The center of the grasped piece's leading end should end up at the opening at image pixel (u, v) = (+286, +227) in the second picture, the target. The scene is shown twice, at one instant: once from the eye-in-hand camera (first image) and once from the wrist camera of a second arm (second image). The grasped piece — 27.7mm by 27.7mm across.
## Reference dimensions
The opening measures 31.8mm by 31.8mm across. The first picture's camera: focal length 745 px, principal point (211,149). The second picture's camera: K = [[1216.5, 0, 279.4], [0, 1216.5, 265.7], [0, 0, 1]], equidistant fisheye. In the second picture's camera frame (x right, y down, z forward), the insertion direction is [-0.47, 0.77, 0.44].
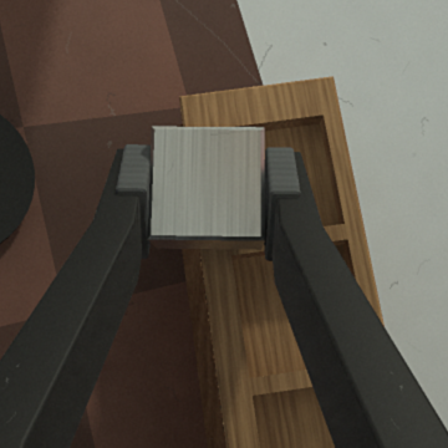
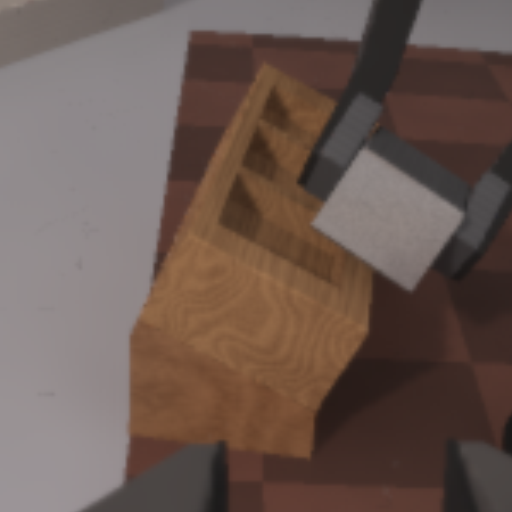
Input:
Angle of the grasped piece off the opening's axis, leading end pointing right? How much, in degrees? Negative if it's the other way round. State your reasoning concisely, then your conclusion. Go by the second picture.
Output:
Leading end at (368,244)
20 mm back along its center line: (413,177)
If it were straight, that would be at (410,178)
The difference has a component of 2.6 px right
At about 4.25 px/mm, that's 2.6 / 4.25 = 0.6 mm
Its tail end leans asin(0.6 / 20) = 2° that way, so its leading end points left
Answer: -2

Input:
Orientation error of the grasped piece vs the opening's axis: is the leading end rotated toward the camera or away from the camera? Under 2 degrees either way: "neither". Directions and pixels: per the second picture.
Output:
toward

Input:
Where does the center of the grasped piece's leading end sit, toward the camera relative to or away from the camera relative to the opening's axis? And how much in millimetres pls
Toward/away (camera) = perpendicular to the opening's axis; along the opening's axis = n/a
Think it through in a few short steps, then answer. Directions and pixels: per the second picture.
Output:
The second picture: leading end at (368,244), opening at (286,227)
The first picture: leading end at (210,197), opening at (277,175)
Let g be the gap along the axis, d the offset away from the second picture's camera, and s the offset to the right in the second picture
s ≈ 18.5 mm
In the second picture it looks 6.7 mm out along the axis: 0.91 g + 0.41 d - 0.01 s = 6.7
In the first picture it looks -11.0 mm out along the axis: 0.28 g - 0.92 d - 0.28 s = -11.0
Solving: g = 4.1 mm, d = 7.6 mm
Answer: away, 7.6 mm

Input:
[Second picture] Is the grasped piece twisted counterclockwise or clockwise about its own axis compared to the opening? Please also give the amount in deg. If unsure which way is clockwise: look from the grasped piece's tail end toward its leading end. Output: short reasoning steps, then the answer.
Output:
Across its leading end, its midline runs from (323,214) to (412,274)
Matched to the opening, that would run from (322,217) to (412,271)
So it's rolled about 9° clockwise
Answer: clockwise, 9 degrees
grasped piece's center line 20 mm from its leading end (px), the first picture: (207,184)
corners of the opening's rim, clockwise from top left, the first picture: (212,129), (323,114), (344,223), (229,239)
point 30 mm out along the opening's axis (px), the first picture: (287,142)
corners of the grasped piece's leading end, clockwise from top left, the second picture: (332,200), (418,258), (406,291), (313,229)
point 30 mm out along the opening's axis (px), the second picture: (349,124)
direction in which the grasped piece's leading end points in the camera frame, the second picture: [-0.51, 0.78, 0.37]
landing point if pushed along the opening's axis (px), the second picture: (359,257)
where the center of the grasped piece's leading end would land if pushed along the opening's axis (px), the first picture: (210,201)
